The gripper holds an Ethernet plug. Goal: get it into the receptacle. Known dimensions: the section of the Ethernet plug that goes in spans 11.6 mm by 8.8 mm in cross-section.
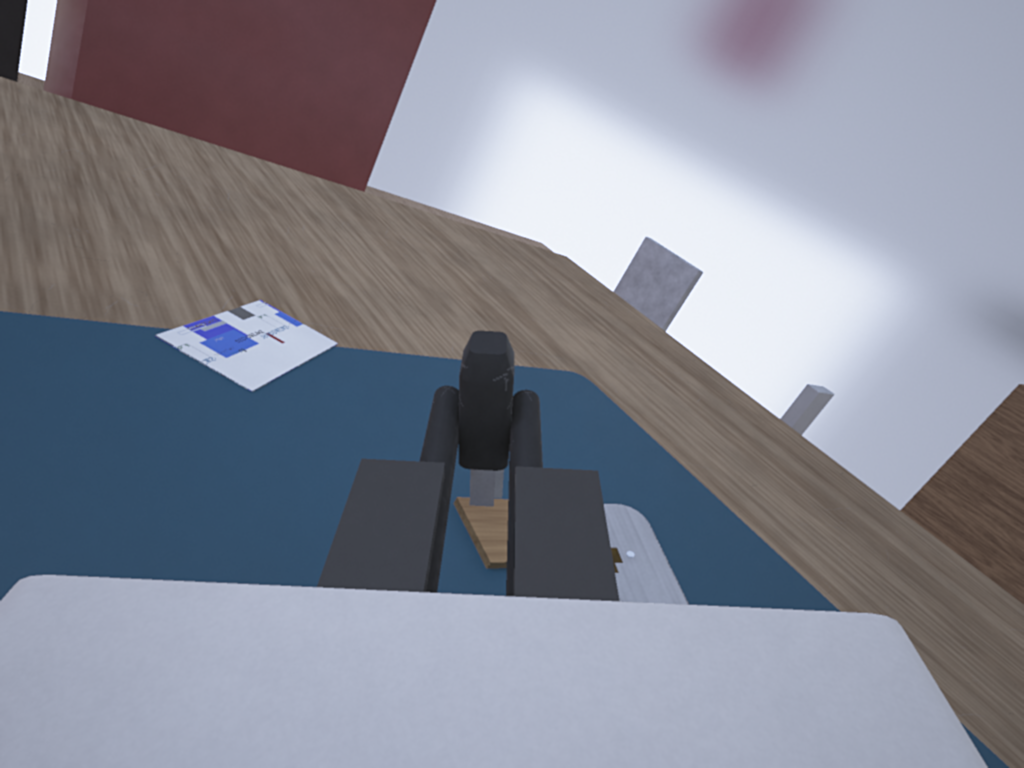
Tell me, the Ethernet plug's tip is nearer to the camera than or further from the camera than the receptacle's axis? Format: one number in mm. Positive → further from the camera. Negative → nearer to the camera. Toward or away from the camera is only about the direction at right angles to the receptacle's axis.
13

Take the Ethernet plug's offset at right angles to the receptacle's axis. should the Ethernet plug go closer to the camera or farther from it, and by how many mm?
closer to the camera, 13 mm

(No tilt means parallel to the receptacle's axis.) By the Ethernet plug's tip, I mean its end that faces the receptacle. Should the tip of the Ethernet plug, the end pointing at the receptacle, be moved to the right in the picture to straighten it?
No

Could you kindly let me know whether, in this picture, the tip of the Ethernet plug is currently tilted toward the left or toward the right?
The tip is tilted toward the right.

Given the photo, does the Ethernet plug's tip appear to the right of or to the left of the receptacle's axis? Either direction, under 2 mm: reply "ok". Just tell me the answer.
left

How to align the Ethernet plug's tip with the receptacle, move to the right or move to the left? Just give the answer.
right

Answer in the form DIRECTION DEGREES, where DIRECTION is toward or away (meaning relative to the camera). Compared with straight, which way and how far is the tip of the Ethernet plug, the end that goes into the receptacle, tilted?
away 4

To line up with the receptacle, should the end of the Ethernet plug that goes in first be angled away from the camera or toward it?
toward

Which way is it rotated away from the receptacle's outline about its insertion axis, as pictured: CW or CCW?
CW
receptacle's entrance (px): (599, 555)
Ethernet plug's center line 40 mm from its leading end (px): (487, 370)
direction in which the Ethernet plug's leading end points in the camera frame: [-0.06, 0.85, 0.53]
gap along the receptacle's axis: 2 mm
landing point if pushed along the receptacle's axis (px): (481, 499)
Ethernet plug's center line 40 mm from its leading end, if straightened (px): (498, 366)
